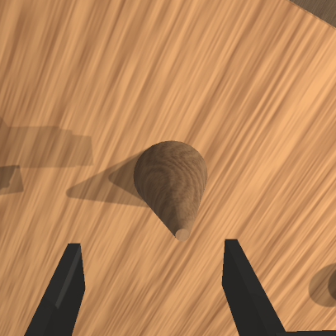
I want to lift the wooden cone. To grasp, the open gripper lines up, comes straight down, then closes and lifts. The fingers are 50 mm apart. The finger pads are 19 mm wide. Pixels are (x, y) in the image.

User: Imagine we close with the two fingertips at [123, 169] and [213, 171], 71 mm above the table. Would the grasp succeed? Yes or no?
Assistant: No
